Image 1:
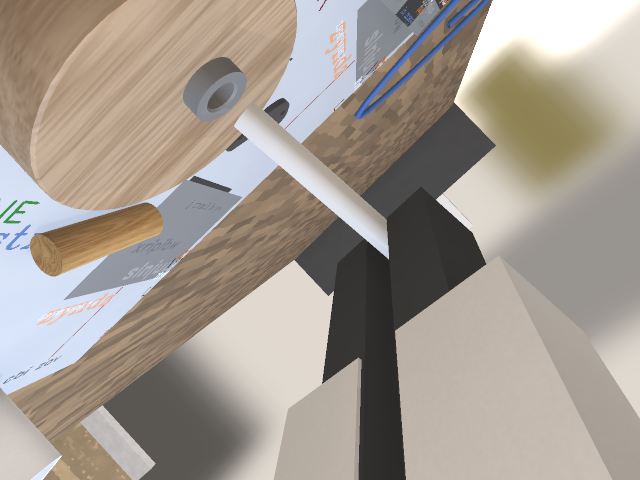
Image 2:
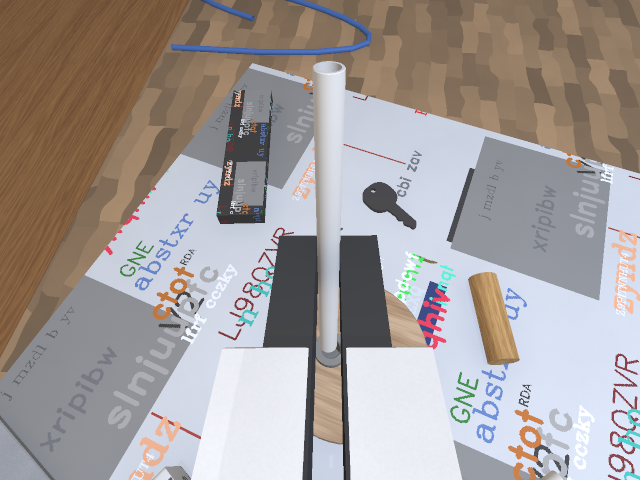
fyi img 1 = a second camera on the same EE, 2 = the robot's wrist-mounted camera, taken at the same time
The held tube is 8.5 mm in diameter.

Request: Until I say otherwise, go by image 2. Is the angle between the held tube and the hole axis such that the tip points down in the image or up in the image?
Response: down
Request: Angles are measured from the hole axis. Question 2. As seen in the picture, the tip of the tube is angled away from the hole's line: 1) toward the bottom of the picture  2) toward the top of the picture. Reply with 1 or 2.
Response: 1
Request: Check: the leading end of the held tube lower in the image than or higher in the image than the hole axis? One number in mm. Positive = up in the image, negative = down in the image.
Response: -0.2
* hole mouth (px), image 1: [222, 97]
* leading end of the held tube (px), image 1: [244, 114]
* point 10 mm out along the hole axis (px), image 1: [247, 124]
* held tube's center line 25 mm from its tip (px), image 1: [314, 175]
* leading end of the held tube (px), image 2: [328, 344]
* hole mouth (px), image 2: [330, 348]
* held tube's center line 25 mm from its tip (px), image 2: [328, 315]
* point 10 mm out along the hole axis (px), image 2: [330, 343]
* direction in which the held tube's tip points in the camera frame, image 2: [-0.01, 0.72, 0.70]
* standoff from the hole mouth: 7.8 mm
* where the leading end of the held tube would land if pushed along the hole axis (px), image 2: [328, 348]
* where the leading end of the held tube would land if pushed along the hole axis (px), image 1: [224, 93]
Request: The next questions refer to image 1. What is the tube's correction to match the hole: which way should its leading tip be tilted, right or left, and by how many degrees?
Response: Right, 6 degrees
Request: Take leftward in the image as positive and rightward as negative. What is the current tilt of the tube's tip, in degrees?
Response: 6°
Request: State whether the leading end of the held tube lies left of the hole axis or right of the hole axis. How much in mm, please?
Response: 1.1 mm right
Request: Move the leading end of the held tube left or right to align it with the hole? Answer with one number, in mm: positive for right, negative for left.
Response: -1.1
